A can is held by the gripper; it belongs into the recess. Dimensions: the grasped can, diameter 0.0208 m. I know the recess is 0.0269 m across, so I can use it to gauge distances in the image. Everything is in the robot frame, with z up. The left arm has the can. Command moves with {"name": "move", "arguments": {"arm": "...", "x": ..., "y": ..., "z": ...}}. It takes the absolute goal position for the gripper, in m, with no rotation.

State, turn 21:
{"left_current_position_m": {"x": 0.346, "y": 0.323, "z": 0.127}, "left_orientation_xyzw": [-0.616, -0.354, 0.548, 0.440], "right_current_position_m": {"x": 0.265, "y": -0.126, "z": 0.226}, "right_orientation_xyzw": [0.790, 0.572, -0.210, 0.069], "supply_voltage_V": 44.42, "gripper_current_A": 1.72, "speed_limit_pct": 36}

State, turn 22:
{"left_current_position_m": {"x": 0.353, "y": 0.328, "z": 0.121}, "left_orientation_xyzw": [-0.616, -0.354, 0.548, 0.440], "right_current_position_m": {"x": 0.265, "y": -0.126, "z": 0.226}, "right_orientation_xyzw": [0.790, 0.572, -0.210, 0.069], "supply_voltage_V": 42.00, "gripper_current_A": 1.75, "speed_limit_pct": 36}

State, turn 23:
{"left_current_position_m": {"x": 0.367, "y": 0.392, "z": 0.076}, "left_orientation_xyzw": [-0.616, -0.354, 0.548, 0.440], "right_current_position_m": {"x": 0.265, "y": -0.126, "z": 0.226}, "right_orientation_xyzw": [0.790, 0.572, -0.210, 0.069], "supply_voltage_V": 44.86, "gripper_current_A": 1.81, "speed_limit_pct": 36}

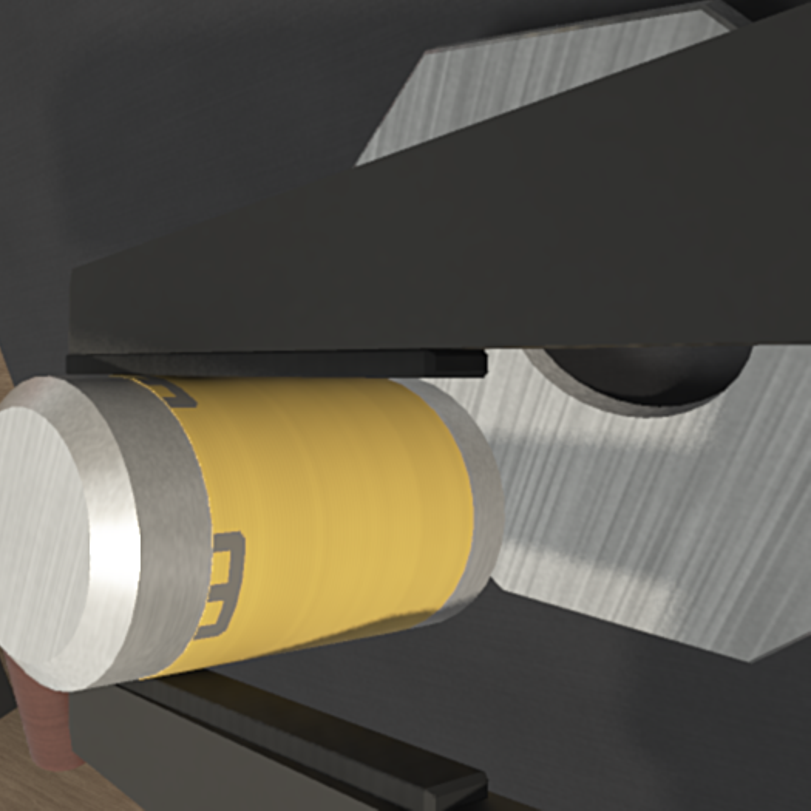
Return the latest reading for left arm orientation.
[-0.616, -0.354, 0.548, 0.440]
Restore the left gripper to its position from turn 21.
{"name": "move", "arguments": {"arm": "left", "x": 0.346, "y": 0.323, "z": 0.127}}
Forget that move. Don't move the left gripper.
{"name": "move", "arguments": {"arm": "left", "x": 0.367, "y": 0.392, "z": 0.076}}
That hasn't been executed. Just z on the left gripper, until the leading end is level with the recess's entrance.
{"name": "move", "arguments": {"arm": "left", "x": 0.367, "y": 0.392, "z": 0.033}}
